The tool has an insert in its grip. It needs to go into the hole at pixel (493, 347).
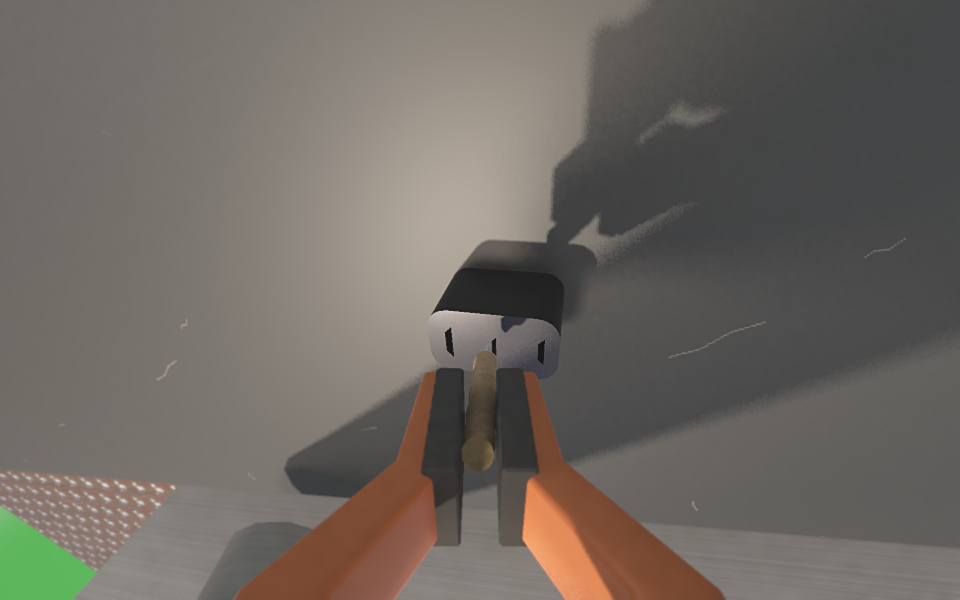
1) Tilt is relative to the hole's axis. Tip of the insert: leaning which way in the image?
Left

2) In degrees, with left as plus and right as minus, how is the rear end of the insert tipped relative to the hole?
-6.3°

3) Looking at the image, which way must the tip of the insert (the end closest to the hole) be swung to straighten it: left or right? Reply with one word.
right

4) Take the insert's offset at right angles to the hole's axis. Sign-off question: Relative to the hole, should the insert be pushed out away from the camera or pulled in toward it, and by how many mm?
Out away from the camera, 5.8 mm

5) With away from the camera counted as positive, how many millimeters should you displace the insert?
5.8 mm

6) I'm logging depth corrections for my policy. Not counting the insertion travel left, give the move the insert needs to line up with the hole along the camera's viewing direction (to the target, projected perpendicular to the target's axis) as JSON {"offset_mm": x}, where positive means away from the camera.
{"offset_mm": 5.8}

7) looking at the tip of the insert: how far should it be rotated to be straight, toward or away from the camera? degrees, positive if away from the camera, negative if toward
-14.1°

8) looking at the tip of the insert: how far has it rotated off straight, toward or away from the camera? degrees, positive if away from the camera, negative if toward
+14.1°

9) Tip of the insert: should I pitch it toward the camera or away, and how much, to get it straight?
Toward, 14.1°

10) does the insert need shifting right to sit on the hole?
yes
